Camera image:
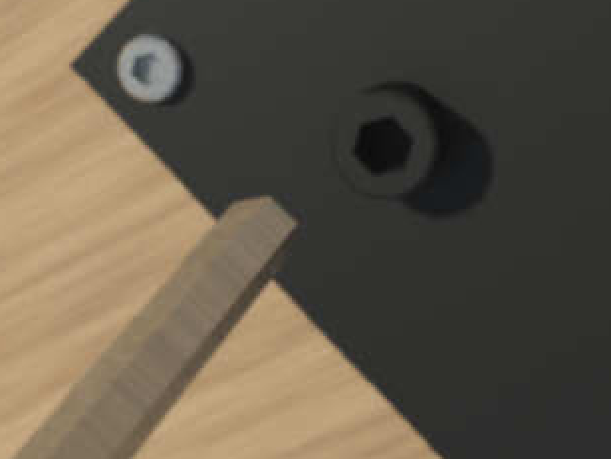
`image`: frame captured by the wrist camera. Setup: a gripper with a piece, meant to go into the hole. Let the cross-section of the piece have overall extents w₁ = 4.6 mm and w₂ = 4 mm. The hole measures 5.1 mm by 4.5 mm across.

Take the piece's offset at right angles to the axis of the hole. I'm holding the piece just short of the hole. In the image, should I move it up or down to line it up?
down
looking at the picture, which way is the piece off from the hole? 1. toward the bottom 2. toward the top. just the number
2
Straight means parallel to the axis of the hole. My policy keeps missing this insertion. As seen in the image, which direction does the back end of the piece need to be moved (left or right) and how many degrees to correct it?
Right, 5.0 degrees
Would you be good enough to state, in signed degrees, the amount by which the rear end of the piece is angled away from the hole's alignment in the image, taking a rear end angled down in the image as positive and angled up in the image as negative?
+12.9°
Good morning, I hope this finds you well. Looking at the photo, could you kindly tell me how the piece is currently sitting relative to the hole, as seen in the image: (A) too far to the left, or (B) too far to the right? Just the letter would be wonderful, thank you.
B
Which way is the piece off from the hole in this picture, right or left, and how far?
Right, 2 mm
